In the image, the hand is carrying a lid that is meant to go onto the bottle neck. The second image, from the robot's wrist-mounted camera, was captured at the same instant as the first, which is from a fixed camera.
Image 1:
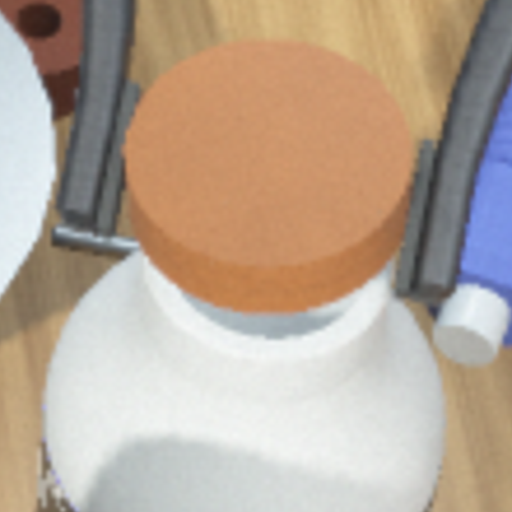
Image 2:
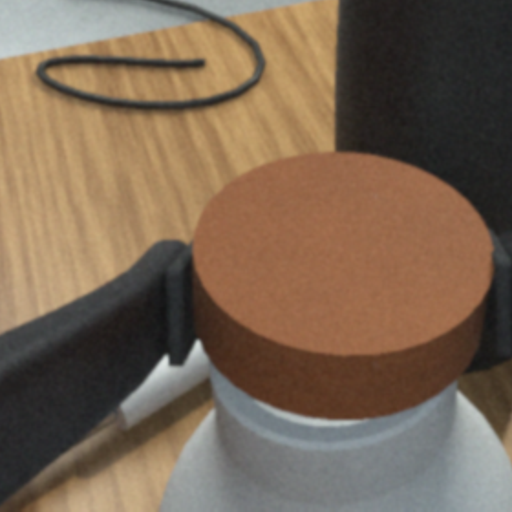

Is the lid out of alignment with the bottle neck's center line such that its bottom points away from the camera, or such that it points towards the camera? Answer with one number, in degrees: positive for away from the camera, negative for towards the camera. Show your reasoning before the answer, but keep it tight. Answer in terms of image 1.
Bottom at [268, 199]
10 mm back along its center line: [267, 155]
If it were straight, that would be at [274, 156]
The difference has a component of 0.2 px away from the camera
At about 5.92 px/mm, that's 0.2 / 5.92 = 0.0 mm
Its rear end leans asin(0.0 / 10) = 0° that way
Answer: 0
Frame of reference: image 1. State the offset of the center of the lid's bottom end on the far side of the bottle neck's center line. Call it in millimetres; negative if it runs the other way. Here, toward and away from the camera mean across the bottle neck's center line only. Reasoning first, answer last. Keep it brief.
Image 1: bottom at [268, 199], bottle neck at [267, 251]
Image 2: bottom at [339, 305], bottle neck at [334, 342]
Let g be the gap along the axis, d the offset away from image 1's camera, and s the offset to the right in image 1
s ≈ -0.9 mm
In image 1 it looks 7.1 mm out along the axis: 0.58 g + 0.82 d = 7.1
In image 2 it looks 4.8 mm out along the axis: 0.69 g - 0.72 d = 4.8
Solving: g = 9.2 mm, d = 2.2 mm
Answer: 2.2
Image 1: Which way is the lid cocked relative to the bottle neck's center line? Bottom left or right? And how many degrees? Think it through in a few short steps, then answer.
Bottom at [268, 199]
10 mm back along its center line: [267, 155]
If it were straight, that would be at [274, 156]
The difference has a component of 7.1 px left
At about 7.42 px/mm, that's 7.1 / 7.42 = 1.0 mm
Its rear end leans asin(1.0 / 10) = 6° that way, so its bottom points right
Answer: 6° right
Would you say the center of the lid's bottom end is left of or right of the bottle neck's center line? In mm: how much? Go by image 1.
0.9 mm left
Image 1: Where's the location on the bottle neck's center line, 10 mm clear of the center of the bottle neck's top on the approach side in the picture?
[273, 209]
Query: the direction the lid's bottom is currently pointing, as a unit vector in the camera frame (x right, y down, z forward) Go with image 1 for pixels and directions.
[0.09, 0.67, 0.74]
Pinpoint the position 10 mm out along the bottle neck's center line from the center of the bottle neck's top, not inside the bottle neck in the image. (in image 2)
[332, 289]
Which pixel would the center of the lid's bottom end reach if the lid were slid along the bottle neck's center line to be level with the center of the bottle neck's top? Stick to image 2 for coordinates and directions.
[341, 353]
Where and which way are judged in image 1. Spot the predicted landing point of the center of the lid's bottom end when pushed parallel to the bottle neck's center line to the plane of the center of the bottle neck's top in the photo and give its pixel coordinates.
[263, 238]
